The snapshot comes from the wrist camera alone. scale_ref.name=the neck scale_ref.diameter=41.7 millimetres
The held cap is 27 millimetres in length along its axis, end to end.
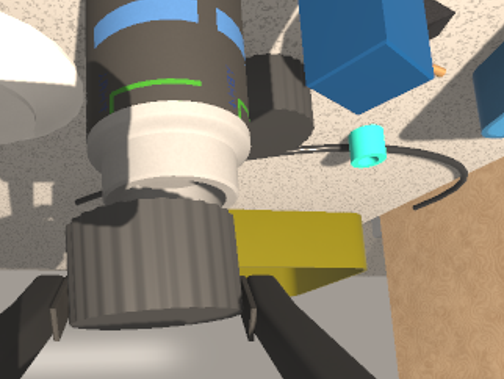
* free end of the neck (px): [170, 202]
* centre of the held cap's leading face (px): [150, 228]
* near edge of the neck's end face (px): [171, 175]
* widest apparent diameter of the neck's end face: 131 px
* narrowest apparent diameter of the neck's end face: 47 px
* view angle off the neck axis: 69.6°
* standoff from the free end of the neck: 9 mm
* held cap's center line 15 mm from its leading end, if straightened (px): [151, 278]
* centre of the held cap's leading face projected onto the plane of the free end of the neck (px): [149, 198]
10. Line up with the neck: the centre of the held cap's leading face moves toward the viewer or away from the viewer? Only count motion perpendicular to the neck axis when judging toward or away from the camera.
away
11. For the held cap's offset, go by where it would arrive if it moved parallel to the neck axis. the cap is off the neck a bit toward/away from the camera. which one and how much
toward, 4 mm
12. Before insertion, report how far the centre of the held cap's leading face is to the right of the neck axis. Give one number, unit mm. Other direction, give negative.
-6
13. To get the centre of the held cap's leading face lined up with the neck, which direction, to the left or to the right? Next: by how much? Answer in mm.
6 mm right
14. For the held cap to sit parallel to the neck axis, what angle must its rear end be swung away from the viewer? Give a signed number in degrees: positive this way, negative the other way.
0.0
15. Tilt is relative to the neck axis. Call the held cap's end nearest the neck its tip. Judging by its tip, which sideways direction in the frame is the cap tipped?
Left
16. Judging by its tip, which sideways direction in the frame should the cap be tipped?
Right
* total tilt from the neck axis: 2.5°
